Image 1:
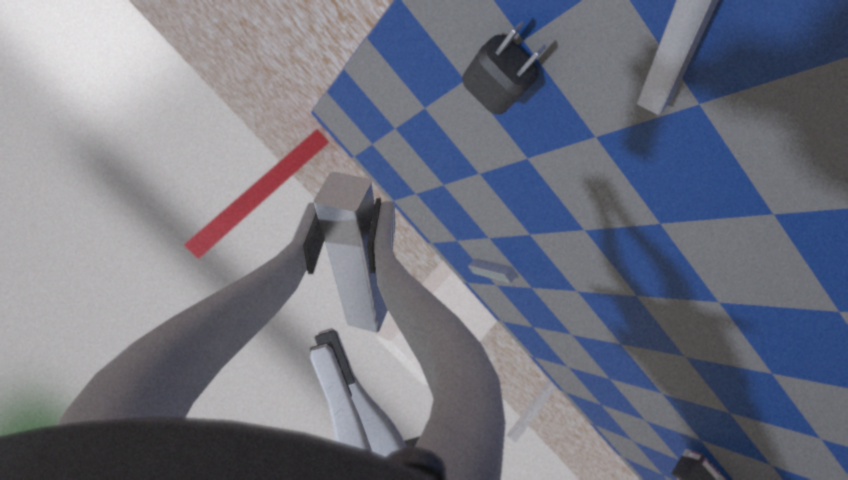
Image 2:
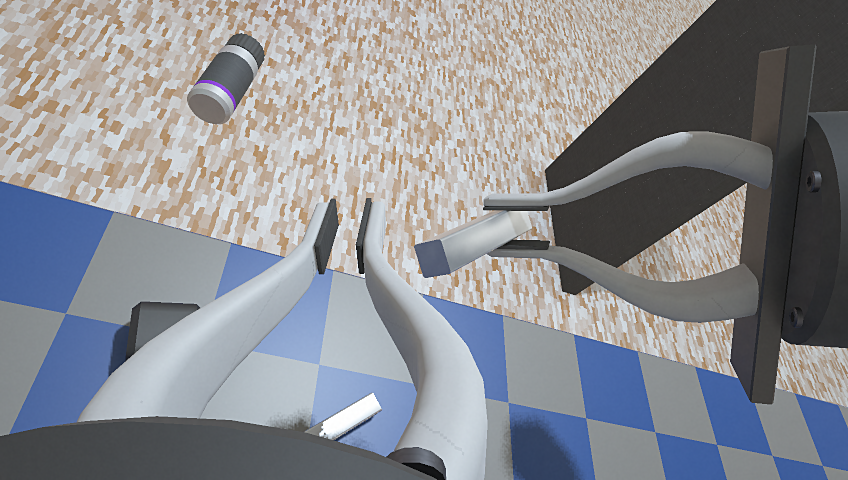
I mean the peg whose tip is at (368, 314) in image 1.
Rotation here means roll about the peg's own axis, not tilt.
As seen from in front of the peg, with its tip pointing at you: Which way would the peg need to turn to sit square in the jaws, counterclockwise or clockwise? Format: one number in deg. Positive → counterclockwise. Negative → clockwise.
-16.9

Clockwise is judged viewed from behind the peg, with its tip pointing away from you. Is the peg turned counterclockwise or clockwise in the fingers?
Clockwise

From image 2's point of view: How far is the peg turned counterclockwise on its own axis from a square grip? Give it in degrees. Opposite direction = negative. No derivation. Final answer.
16.9
